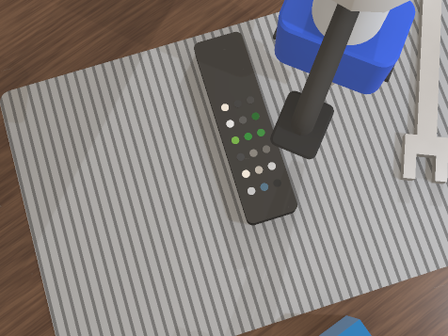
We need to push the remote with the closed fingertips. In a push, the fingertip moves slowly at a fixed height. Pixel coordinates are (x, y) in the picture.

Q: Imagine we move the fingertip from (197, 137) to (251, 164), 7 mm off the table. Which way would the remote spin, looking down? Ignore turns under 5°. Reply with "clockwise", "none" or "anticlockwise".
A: anticlockwise
